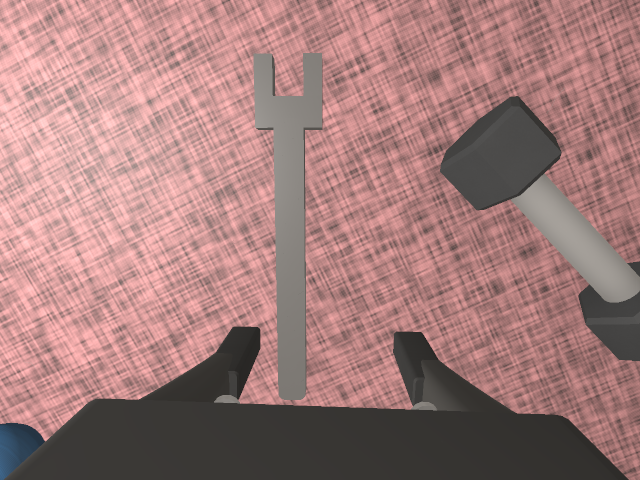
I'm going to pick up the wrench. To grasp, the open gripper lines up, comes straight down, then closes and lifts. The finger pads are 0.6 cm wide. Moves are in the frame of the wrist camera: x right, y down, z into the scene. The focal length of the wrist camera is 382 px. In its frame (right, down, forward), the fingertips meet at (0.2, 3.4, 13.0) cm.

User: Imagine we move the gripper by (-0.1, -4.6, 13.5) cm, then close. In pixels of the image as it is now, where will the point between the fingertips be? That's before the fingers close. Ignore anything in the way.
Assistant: (321, 222)

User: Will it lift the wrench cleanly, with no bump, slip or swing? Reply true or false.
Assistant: false

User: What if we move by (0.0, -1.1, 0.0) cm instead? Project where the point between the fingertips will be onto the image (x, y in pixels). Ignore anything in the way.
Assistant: (326, 307)

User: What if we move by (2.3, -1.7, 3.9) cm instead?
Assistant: (376, 279)
